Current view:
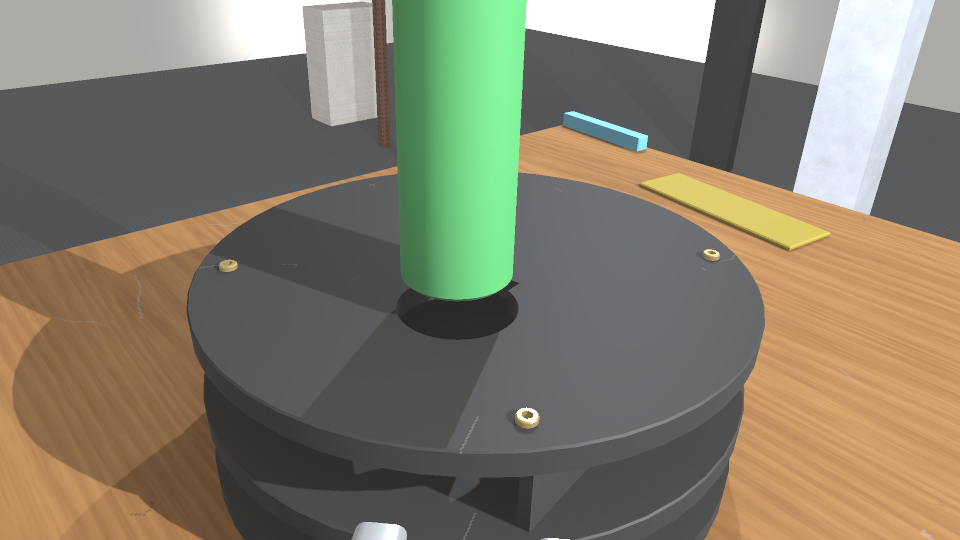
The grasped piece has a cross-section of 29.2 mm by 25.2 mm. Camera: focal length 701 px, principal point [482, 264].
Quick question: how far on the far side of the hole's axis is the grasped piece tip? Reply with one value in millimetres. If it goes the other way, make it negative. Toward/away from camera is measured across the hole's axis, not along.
+1.3
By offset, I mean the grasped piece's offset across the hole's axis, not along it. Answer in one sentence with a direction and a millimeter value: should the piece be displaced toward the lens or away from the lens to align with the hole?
It should be displaced 1.3 mm toward the lens.
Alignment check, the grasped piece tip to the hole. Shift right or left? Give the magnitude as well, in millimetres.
right, 0.2 mm
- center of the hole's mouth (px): [457, 305]
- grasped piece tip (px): [456, 275]
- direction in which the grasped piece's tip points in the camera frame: [-0.03, 0.89, 0.46]
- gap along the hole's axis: 7.1 mm
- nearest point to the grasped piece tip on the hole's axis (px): [457, 278]
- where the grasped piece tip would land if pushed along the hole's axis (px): [456, 302]
